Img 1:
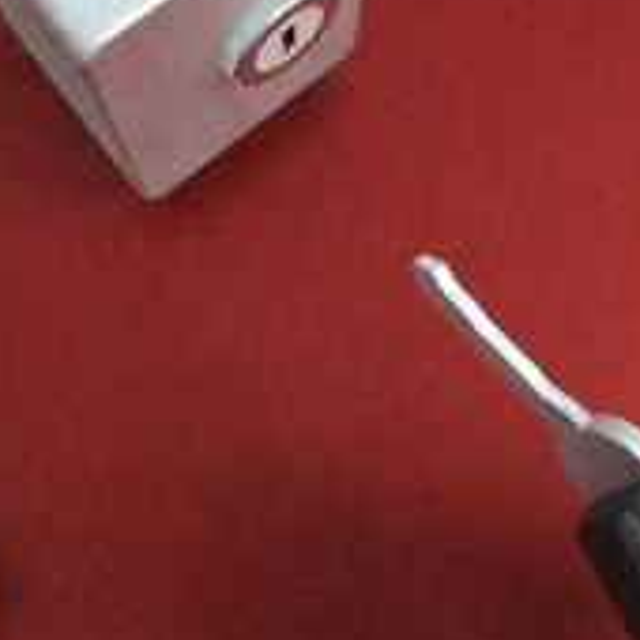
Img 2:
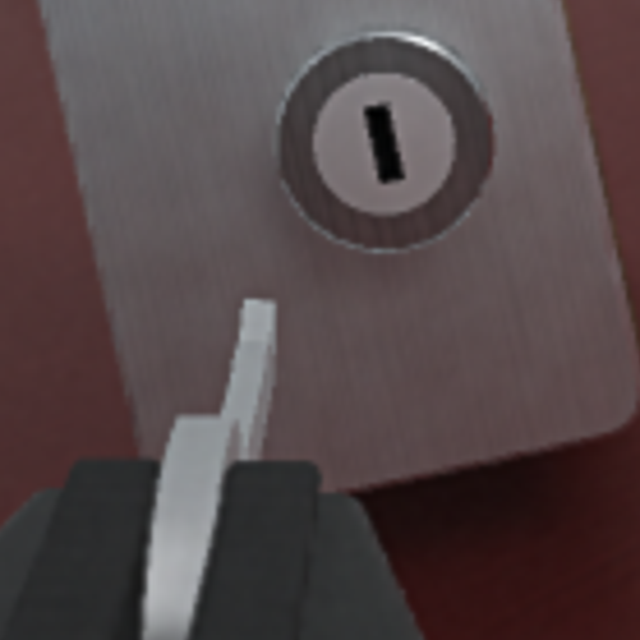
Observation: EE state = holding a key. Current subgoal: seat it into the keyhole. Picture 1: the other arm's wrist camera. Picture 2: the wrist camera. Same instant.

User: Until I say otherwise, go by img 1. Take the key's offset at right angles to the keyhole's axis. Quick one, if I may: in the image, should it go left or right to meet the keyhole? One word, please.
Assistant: right

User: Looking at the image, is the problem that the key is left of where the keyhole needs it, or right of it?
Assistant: It's left of it.

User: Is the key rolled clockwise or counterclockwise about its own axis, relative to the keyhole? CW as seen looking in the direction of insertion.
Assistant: Clockwise
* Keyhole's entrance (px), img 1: [289, 39]
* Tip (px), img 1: [417, 260]
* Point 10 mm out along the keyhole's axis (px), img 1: [334, 87]
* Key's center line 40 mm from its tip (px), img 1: [619, 472]
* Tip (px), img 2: [261, 324]
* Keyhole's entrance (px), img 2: [384, 143]
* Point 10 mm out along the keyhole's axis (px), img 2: [380, 178]
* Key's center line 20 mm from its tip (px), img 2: [234, 447]
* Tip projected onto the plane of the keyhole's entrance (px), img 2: [299, 169]
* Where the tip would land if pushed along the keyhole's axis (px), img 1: [246, 73]
